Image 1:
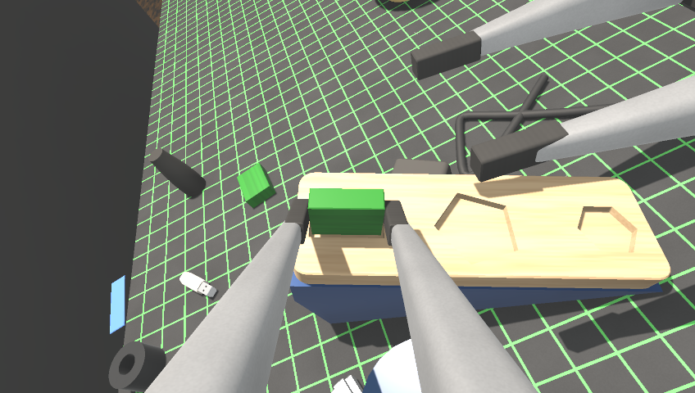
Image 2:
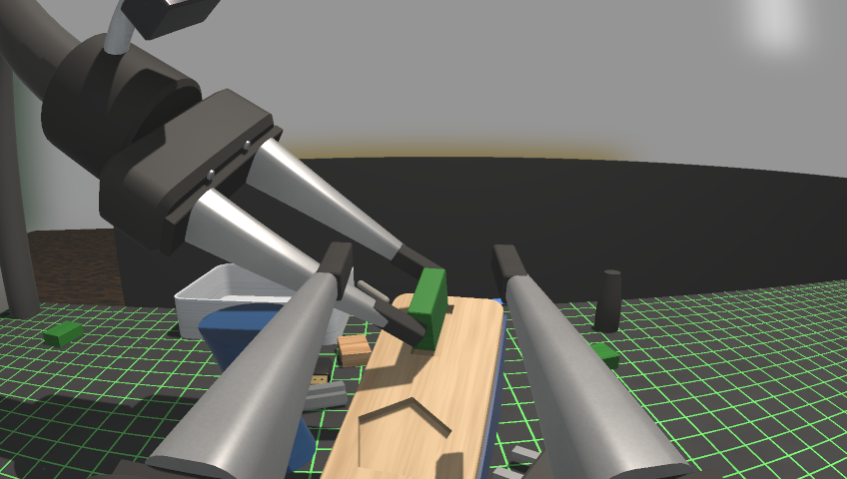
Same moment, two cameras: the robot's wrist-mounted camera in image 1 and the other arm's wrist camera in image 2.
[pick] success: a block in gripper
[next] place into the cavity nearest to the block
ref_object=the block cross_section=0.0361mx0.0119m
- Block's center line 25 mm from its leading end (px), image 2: (427, 291)
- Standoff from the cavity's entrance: 1.2 mm
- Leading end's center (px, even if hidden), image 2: (431, 326)
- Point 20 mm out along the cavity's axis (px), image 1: (346, 204)

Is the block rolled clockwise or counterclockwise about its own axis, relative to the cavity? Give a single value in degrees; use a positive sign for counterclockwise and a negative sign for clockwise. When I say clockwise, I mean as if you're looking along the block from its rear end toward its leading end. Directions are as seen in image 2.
0
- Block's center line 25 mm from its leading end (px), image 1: (346, 199)
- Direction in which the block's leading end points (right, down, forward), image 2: [0.09, 0.83, 0.55]
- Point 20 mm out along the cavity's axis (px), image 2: (430, 300)
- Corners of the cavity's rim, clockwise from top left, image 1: (310, 211), (383, 212), (384, 238), (308, 237)
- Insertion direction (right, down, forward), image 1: [-0.01, 0.56, 0.83]
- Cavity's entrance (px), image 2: (433, 328)

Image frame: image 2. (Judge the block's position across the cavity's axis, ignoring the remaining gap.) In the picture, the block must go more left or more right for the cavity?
More right

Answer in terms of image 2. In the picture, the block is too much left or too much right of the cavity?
Too much left
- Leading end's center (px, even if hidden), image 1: (346, 225)
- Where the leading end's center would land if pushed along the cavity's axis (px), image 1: (346, 226)
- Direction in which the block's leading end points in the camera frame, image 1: [0.00, 0.56, 0.83]
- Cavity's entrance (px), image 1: (346, 224)
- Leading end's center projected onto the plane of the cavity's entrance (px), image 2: (431, 328)
